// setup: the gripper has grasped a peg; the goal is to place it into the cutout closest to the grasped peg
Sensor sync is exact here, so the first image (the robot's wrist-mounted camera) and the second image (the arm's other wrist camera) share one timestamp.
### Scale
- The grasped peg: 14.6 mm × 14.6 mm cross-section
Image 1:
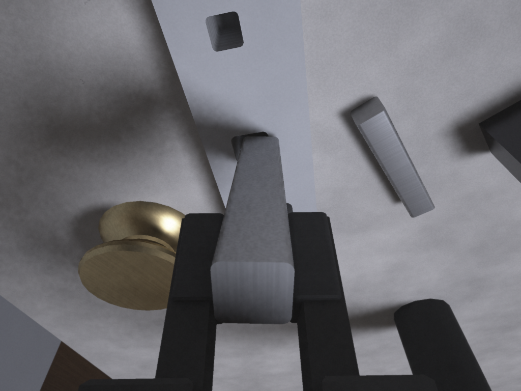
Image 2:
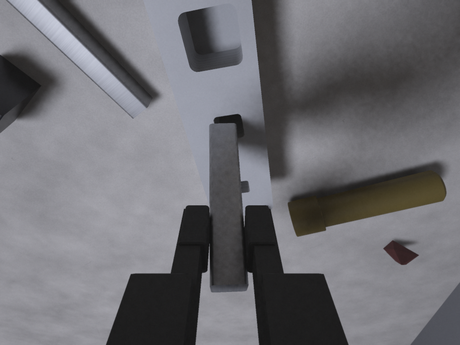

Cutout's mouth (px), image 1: (252, 149)
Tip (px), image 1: (260, 154)
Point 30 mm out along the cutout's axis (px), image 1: (253, 198)
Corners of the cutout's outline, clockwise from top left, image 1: (230, 137), (267, 131), (272, 161), (238, 166)
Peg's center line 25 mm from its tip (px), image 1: (259, 177)
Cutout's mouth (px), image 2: (229, 127)
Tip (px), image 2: (222, 132)
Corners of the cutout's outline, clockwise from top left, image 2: (213, 117), (240, 113), (244, 137), (218, 141)
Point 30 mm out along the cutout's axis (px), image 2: (229, 160)
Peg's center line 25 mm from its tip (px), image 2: (224, 170)
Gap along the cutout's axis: 4 mm
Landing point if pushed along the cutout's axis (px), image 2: (223, 128)
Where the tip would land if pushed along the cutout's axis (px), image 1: (260, 148)

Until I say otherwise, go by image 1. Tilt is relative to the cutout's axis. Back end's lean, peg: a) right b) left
b

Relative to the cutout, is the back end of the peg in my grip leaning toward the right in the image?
No

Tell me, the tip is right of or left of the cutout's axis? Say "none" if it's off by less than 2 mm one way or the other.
Right

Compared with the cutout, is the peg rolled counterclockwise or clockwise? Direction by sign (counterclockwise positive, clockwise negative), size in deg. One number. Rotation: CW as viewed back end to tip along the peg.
-10.2

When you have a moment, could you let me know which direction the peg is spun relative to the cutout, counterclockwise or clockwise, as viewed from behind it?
Clockwise

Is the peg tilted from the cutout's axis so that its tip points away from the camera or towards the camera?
Away
